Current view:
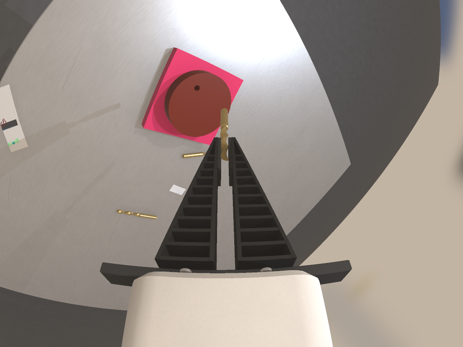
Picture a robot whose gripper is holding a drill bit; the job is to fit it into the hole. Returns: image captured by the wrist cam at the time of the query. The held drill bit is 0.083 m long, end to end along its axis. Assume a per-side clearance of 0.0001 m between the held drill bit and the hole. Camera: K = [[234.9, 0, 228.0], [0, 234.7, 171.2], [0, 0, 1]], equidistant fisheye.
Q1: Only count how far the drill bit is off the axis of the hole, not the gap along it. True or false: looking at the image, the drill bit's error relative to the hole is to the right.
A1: False
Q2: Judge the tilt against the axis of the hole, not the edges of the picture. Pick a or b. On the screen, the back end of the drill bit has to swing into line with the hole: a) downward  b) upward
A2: b
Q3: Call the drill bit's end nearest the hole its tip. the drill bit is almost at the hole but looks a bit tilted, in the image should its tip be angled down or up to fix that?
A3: its tip should be angled down.
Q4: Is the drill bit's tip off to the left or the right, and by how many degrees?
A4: The right, 28°
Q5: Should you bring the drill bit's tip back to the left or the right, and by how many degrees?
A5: The left, 28°
